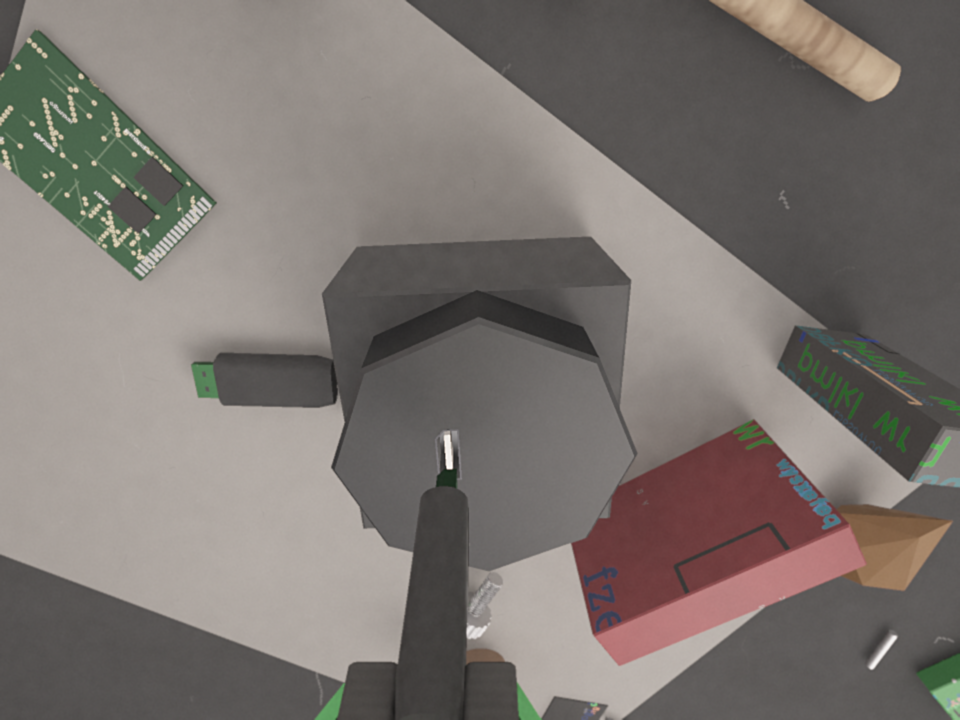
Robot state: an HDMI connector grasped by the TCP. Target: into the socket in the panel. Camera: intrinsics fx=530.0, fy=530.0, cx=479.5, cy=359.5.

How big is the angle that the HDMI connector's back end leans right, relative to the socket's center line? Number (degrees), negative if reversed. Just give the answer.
-1
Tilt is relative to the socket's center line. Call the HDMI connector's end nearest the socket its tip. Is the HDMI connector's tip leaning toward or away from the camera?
It's leaning toward the camera.
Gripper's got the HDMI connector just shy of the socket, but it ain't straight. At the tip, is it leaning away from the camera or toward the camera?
Toward
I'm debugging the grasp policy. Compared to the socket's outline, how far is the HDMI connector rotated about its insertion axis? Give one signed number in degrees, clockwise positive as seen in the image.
2°
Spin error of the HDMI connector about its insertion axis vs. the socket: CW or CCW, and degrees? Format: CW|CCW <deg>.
CW 2
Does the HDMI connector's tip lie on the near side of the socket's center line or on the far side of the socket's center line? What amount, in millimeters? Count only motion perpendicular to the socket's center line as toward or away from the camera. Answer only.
near side, 2.1 mm
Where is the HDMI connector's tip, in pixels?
[447, 491]
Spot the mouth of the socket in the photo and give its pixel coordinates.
[448, 455]
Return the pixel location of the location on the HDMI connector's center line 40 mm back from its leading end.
[433, 670]
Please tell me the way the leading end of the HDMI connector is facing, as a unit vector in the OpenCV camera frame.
[0.00, -0.49, 0.87]
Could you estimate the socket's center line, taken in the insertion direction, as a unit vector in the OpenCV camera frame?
[-0.02, -0.44, 0.90]
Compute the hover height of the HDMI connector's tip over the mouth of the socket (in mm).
16.3 mm
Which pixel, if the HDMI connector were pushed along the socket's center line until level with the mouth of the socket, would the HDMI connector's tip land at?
[449, 448]
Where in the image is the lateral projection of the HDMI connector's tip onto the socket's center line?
[446, 498]
